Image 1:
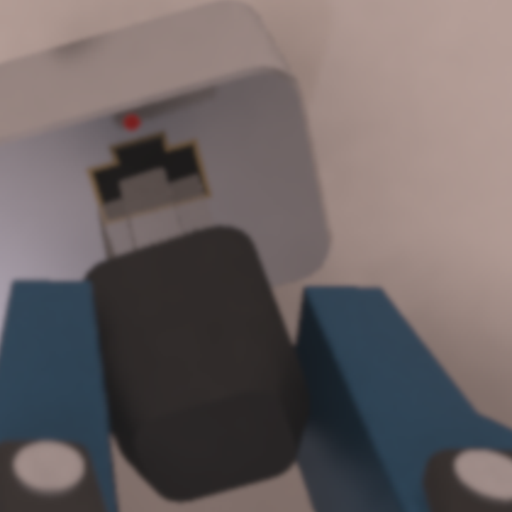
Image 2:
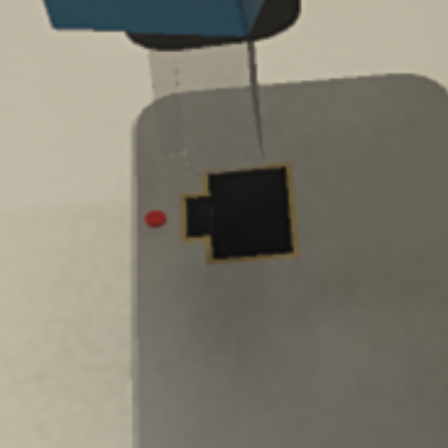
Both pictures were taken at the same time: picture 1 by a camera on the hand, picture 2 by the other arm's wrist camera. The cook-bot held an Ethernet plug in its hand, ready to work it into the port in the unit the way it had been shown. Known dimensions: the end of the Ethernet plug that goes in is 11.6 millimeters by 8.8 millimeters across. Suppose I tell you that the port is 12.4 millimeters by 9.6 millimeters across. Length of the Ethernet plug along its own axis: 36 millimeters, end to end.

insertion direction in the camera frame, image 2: [0.10, 0.67, 0.74]
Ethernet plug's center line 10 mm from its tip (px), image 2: (211,39)
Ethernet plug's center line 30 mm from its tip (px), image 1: (204,401)
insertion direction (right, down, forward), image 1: [-0.02, -0.47, 0.88]
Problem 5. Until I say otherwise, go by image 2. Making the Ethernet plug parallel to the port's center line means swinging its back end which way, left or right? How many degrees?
0.0°
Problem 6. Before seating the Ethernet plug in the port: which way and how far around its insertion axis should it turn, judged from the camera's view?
clockwise 3.3°
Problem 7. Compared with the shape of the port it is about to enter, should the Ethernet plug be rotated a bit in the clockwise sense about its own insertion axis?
Yes
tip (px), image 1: (155,213)
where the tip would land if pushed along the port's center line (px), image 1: (143,169)
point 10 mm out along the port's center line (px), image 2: (242,125)
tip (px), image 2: (220,133)
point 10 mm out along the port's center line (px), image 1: (161,229)
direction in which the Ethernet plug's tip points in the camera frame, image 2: [0.10, 0.67, 0.74]
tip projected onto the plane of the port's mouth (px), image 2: (227,215)
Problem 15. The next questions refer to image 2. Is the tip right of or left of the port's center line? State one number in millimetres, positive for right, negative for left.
-2.1
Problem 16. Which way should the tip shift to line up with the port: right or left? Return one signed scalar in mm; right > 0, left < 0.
2.1
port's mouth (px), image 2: (249,212)
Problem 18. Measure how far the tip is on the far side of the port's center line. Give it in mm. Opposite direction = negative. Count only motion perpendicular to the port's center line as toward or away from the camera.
-0.1
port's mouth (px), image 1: (149,182)
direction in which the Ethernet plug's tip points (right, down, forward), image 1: [-0.02, -0.47, 0.88]
